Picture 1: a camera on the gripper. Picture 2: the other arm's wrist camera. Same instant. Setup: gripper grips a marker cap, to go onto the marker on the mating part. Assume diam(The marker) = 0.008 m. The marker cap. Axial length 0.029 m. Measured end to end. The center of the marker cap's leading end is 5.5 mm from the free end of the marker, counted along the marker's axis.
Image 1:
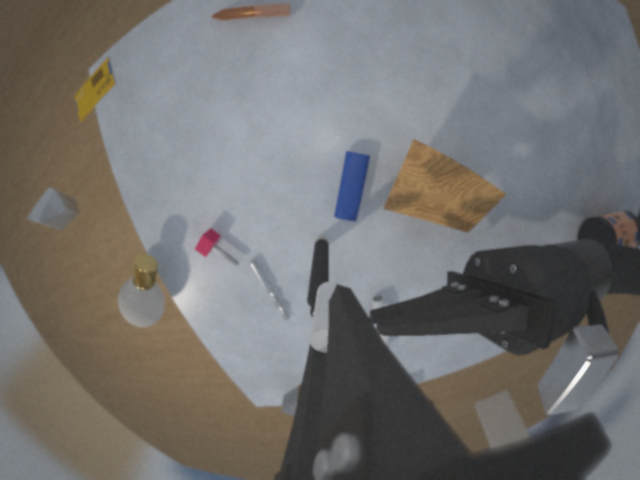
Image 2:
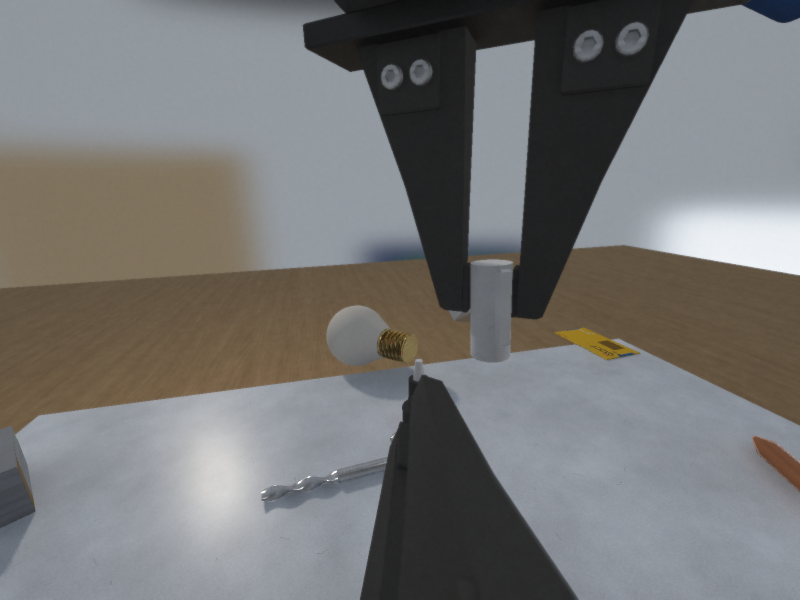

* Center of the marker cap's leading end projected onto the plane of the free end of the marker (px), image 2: (489, 370)
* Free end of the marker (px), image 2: (418, 360)

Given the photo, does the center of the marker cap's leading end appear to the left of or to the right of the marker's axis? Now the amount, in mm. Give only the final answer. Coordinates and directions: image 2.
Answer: 23 mm right
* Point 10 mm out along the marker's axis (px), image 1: (315, 335)
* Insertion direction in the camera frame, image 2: [0.03, 0.95, 0.30]
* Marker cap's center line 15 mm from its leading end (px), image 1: (329, 315)

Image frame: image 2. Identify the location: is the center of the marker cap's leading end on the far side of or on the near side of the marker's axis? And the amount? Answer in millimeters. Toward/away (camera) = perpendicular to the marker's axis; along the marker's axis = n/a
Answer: 5 mm to the near side

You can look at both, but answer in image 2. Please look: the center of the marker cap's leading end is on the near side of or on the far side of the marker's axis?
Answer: Near side
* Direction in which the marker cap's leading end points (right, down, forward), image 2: [0.05, 0.97, 0.25]
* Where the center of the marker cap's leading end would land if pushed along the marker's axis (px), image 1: (331, 285)

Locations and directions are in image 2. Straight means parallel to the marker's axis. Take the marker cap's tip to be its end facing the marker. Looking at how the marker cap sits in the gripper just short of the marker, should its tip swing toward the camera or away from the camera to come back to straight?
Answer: Its tip should swing 3° away from the camera.

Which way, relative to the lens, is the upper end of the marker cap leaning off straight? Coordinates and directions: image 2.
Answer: Away from the lens
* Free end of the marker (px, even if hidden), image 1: (316, 321)
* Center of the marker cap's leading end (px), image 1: (331, 292)
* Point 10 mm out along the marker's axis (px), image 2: (418, 333)
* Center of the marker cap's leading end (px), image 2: (490, 355)

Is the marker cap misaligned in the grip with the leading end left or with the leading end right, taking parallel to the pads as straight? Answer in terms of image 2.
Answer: Right

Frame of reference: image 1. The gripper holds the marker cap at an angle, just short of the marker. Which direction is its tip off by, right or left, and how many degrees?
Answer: Right, 3 degrees

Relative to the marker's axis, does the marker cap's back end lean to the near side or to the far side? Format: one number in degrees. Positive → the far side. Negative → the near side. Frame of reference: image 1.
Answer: 2

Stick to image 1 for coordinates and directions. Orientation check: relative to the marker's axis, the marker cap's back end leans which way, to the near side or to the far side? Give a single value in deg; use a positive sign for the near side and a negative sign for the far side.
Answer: -2

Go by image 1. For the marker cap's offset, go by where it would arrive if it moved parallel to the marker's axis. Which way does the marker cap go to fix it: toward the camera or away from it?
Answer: Away from the camera, 23 mm.
